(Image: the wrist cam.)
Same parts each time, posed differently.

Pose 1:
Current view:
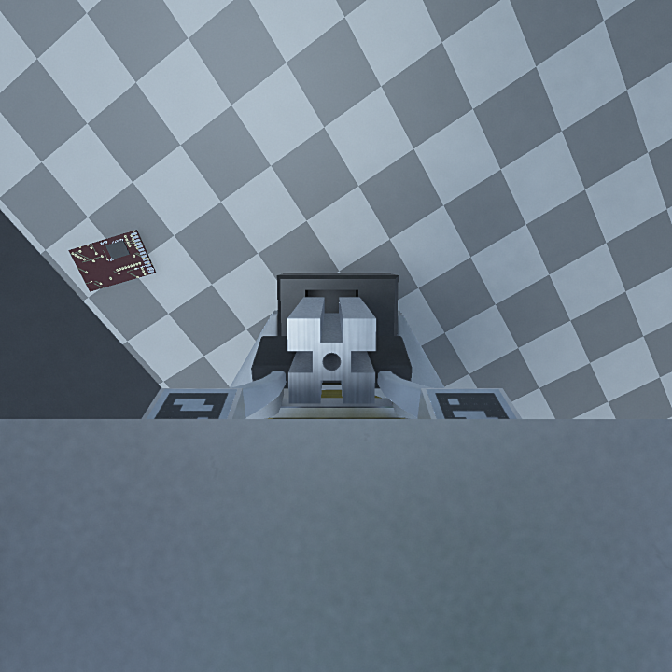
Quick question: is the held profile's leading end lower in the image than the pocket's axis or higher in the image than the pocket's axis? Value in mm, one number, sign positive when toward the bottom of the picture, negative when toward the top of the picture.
0.0

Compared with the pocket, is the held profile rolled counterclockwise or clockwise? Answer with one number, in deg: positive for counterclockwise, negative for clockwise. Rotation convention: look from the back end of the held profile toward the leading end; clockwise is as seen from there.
0

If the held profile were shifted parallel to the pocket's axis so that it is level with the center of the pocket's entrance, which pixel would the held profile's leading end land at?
[331, 316]

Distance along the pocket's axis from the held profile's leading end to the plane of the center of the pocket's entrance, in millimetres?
Can't tell exactly from nearly end-on: probably 17 to 36 mm. A look from the side would settle it.

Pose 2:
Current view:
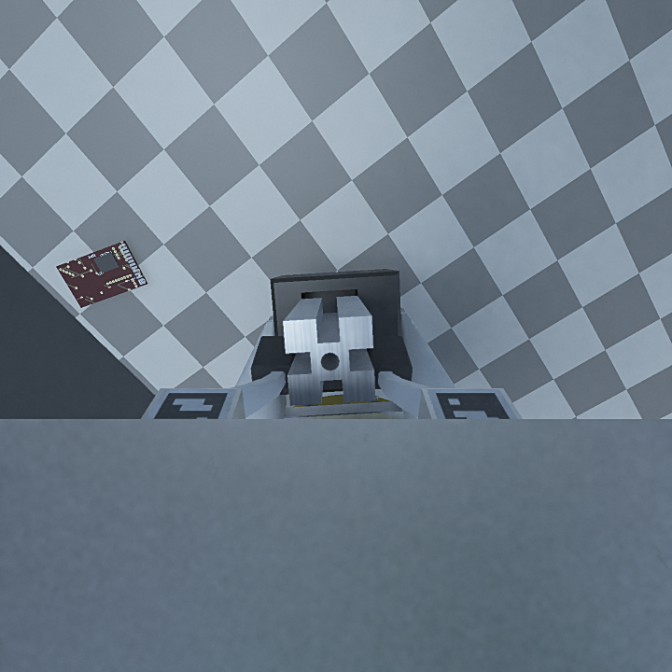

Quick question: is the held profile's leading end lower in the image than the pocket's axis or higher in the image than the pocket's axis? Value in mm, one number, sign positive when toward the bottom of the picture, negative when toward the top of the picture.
0.4

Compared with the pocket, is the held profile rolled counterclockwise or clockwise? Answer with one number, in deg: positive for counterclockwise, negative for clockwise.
0

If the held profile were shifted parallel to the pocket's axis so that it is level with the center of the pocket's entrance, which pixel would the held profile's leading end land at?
[331, 320]

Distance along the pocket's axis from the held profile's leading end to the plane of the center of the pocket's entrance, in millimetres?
Can't tell exactly from nearly end-on: probably 6 to 24 mm. A look from the side would settle it.

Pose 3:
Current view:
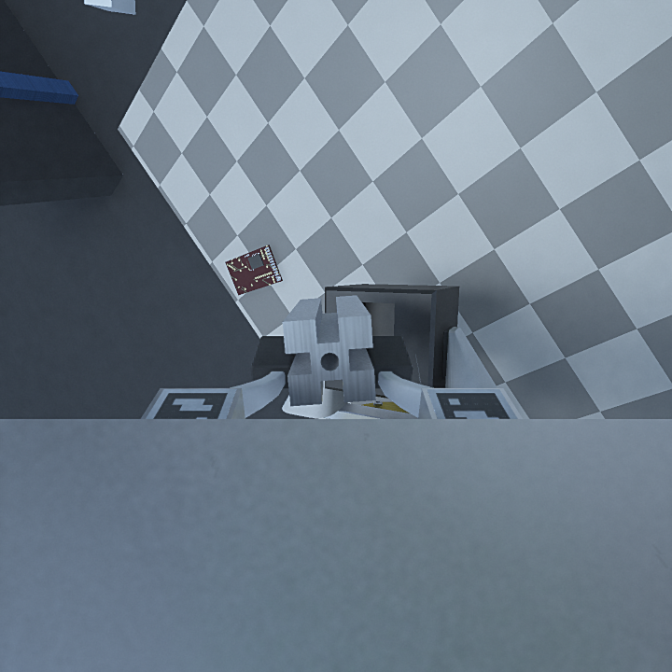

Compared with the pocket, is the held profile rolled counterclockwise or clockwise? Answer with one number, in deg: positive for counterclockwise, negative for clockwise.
4

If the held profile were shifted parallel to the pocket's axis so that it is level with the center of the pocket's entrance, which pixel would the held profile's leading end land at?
[366, 316]

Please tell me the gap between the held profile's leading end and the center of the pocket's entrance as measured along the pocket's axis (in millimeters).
31.9 mm

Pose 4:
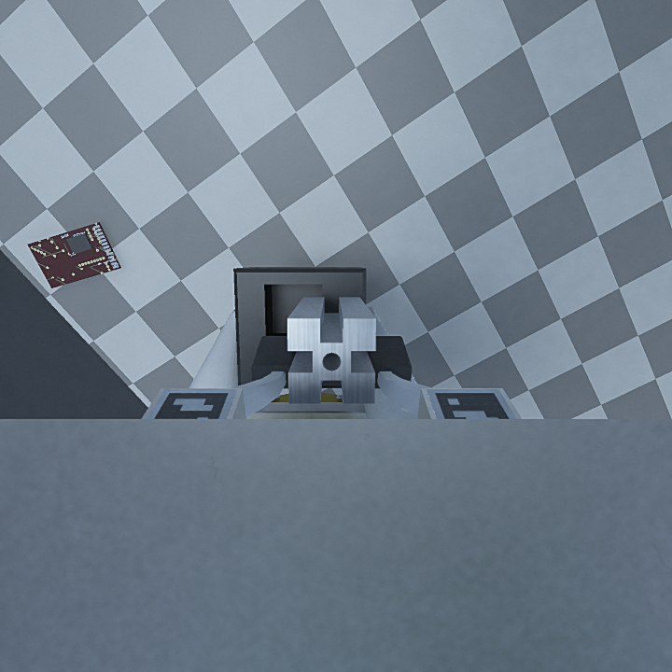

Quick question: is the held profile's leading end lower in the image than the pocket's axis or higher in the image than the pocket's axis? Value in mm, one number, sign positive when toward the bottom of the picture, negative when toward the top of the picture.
3.1

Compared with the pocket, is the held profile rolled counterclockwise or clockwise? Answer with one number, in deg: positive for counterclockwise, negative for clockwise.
0

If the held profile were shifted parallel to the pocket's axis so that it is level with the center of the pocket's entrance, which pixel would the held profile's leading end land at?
[331, 321]

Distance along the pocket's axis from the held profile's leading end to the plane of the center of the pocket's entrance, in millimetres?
Can't tell exactly from nearly end-on: probably 3 to 20 mm. A look from the side would settle it.

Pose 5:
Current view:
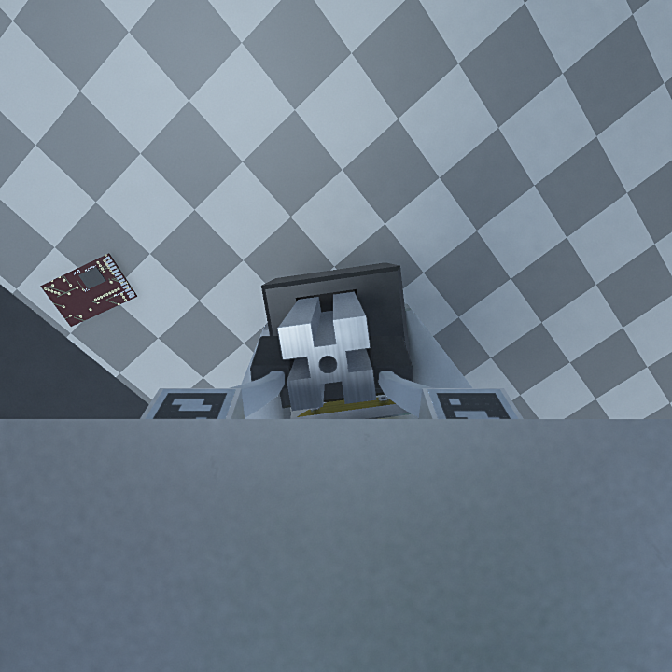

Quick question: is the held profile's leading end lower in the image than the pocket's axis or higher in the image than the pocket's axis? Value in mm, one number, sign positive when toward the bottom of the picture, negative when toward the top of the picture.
-0.2

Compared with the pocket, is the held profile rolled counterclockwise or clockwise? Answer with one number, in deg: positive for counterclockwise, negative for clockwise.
0

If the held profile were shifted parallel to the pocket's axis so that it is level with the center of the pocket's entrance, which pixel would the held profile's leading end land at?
[330, 322]

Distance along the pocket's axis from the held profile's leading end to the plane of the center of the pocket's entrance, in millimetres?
Can't tell exactly from nearly end-on: probably 0 to 11 mm. A look from the side would settle it.

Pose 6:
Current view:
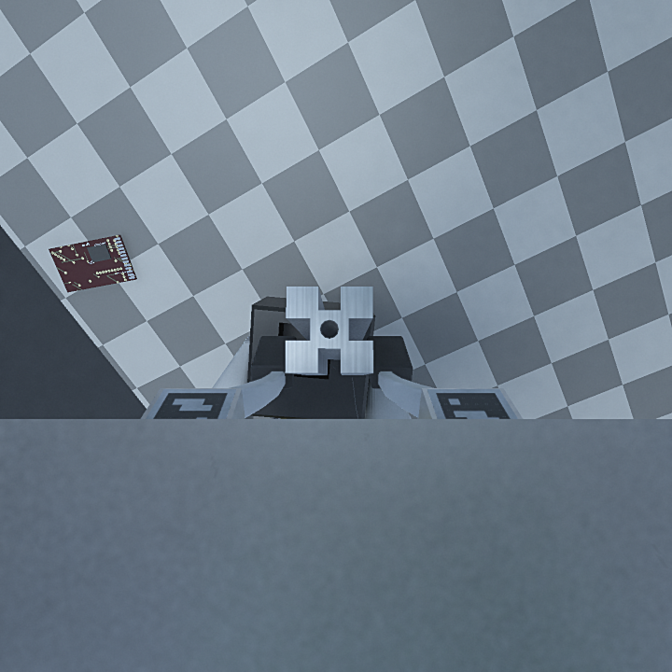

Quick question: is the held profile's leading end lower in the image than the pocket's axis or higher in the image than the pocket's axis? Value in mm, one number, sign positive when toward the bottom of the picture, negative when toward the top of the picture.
-5.5

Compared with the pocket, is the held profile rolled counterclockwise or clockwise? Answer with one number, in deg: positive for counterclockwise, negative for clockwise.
5

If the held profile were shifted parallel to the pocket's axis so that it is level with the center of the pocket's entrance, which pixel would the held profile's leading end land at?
[334, 338]

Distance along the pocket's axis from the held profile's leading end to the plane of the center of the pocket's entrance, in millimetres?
Can't tell exactly from nearly end-on: probably 11 to 30 mm. A look from the side would settle it.

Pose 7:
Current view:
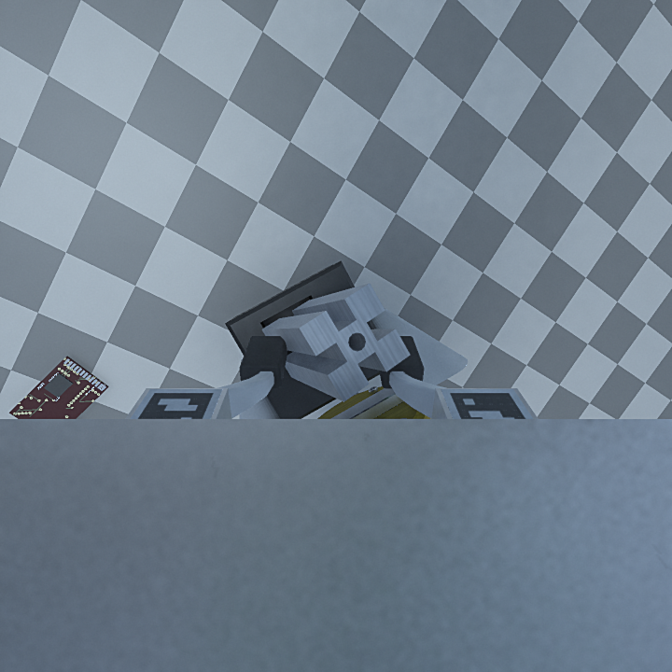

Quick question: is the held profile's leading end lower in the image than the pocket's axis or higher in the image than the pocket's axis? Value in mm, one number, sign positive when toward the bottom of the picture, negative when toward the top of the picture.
0.6

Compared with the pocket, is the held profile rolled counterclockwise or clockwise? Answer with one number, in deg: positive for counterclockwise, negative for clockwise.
2

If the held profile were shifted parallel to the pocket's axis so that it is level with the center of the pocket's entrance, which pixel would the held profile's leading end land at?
[298, 335]

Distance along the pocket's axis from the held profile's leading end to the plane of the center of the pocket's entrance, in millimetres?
Can't tell exactly from nearly end-on: probably 4 to 21 mm. A look from the side would settle it.

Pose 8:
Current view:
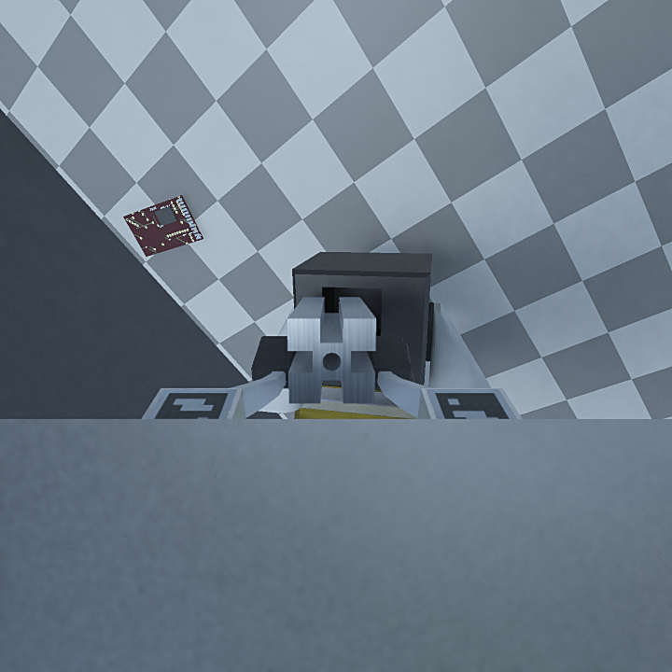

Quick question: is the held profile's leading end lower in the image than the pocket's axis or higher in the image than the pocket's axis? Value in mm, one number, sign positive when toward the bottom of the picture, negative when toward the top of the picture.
1.6

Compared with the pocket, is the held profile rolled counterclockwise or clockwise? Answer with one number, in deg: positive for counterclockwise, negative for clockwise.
0

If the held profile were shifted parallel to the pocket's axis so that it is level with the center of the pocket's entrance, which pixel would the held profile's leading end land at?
[335, 319]

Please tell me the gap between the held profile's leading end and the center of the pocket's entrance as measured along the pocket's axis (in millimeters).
6.3 mm
